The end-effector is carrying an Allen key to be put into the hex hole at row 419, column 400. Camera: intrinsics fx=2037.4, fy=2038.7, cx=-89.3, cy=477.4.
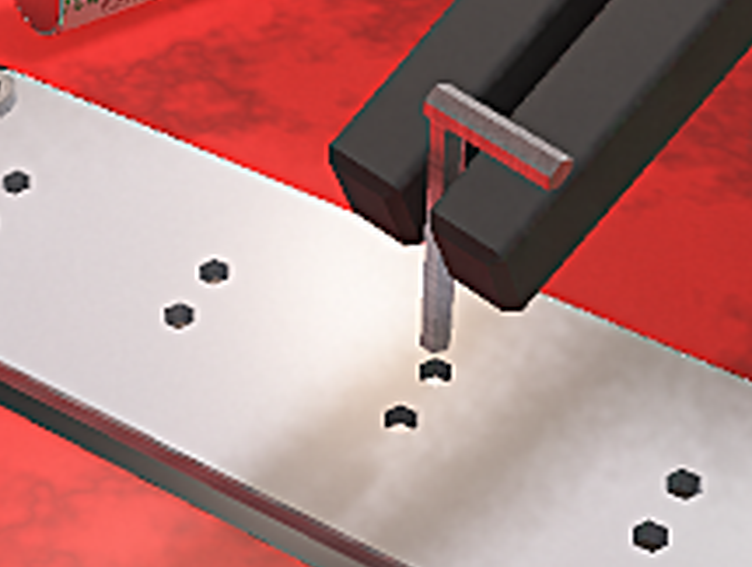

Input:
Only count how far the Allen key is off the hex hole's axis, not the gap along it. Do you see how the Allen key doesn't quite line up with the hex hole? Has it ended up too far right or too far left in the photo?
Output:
It's ended up too far right.
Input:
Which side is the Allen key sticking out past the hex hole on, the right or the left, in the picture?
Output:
right
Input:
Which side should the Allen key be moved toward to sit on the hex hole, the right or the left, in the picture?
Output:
left
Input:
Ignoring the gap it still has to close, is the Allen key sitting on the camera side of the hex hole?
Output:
No
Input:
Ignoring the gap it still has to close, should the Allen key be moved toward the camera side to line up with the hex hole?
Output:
Yes
